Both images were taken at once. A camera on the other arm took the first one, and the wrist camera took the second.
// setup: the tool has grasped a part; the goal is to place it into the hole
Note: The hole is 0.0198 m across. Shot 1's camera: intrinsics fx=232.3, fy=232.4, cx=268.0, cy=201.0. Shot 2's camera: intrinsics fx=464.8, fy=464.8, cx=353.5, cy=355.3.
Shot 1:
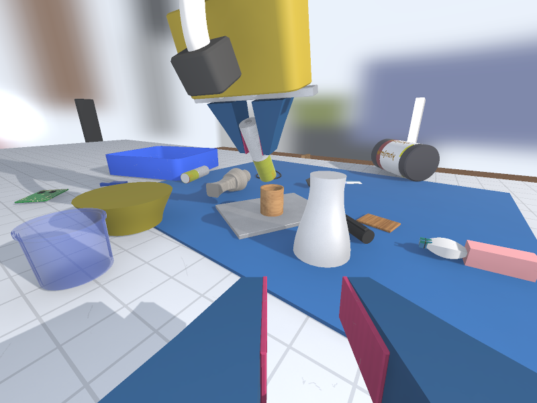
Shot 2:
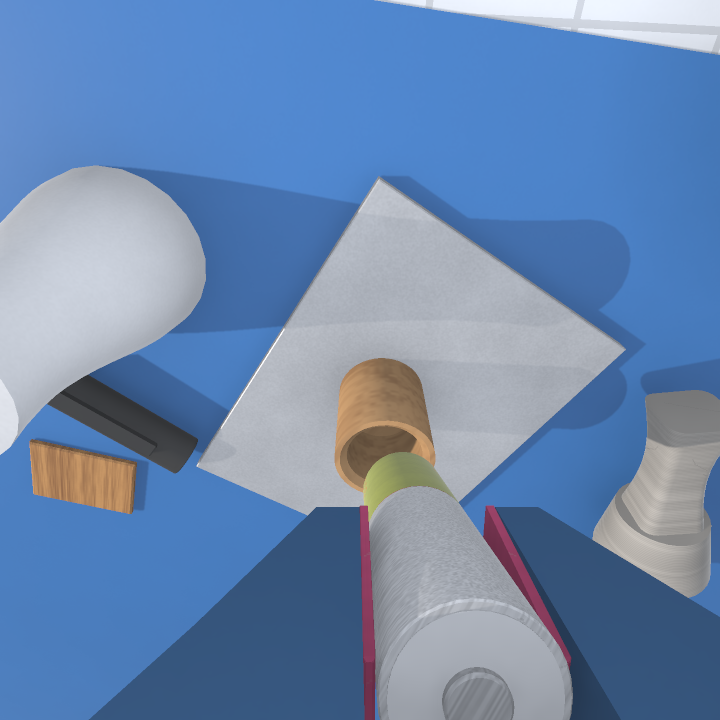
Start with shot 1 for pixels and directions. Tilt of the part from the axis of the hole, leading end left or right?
Right
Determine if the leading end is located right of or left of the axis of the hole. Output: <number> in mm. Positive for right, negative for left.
-4.2
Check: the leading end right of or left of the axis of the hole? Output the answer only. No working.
Left
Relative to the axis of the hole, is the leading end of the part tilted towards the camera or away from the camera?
Away
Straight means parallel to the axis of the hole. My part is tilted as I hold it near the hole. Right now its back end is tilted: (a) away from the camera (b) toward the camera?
b
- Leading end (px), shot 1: (268, 176)
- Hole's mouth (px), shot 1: (272, 187)
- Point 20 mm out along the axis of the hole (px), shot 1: (272, 169)
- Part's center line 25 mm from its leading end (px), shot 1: (261, 158)
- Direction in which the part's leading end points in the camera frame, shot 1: [0.27, 0.66, 0.70]
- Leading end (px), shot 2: (402, 490)
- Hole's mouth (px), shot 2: (384, 460)
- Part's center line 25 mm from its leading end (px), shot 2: (417, 532)
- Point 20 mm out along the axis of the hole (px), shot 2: (388, 524)
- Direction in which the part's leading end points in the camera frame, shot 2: [0.00, -0.01, 1.00]
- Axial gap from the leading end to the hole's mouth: 12.4 mm
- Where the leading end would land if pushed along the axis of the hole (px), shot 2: (398, 453)
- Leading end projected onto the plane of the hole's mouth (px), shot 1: (268, 187)
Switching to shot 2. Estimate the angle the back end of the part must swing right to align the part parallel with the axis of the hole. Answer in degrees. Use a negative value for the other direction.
-4
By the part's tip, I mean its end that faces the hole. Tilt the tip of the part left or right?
Right
